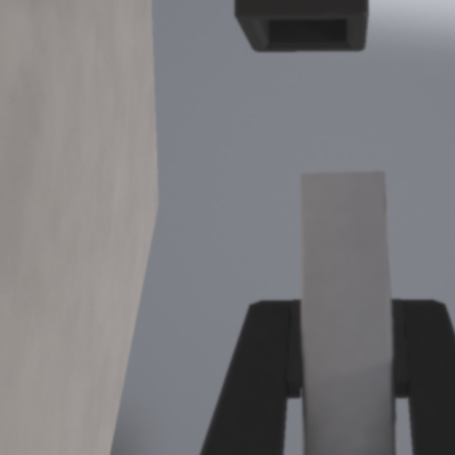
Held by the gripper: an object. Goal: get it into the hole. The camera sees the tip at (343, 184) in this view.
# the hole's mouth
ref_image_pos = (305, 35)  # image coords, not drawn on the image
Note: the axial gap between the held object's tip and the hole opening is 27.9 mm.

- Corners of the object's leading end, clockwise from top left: (299, 173), (386, 171), (381, 193), (305, 195)
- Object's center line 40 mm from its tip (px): (349, 412)
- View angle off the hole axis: 72.6 deg
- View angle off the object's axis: 74.1 deg
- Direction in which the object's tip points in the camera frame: [-0.02, -0.97, 0.25]
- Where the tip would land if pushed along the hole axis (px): (342, 35)
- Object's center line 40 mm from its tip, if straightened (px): (344, 403)
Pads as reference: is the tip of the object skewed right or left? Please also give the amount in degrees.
Left, 1.1 deg
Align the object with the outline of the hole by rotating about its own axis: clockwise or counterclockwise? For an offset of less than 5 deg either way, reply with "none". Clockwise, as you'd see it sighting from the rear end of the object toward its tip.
none
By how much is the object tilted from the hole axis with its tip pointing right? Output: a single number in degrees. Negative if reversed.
-0.7
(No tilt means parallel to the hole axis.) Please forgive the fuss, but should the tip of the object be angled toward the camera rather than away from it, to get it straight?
Yes
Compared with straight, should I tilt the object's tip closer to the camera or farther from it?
Closer to the camera.
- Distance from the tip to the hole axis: 7.0 mm
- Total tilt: 11.9 deg
